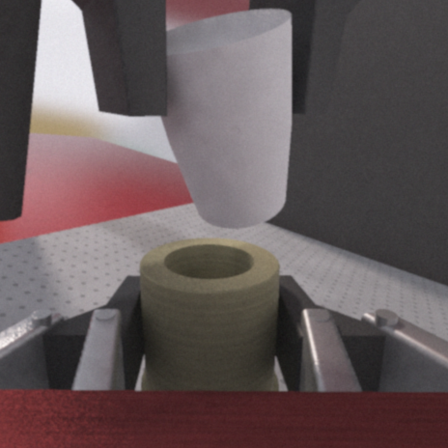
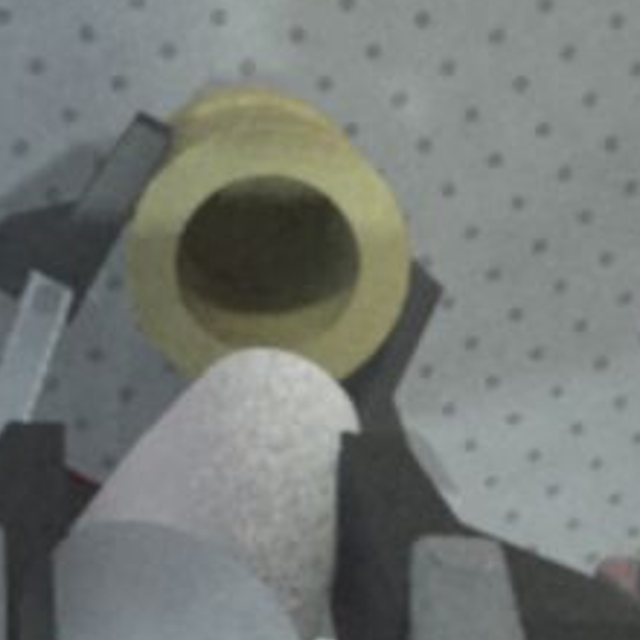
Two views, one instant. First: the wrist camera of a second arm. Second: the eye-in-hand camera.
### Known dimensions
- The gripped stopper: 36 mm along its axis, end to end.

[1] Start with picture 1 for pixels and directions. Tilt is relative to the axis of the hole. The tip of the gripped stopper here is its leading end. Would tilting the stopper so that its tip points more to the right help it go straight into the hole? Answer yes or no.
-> no
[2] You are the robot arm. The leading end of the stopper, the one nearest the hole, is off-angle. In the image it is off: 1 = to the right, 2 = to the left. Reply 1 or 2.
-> 1
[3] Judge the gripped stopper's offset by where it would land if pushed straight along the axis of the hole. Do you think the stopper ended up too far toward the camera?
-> Yes
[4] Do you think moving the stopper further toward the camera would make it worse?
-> Yes
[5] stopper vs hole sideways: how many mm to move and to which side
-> 7.7 mm, left
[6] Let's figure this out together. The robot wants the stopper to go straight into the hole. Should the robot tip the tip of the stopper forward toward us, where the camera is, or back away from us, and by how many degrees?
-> Forward toward us, 23 degrees.
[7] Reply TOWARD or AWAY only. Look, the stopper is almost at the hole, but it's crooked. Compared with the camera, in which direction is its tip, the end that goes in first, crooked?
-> AWAY
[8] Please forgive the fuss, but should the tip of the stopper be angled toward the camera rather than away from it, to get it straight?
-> Yes
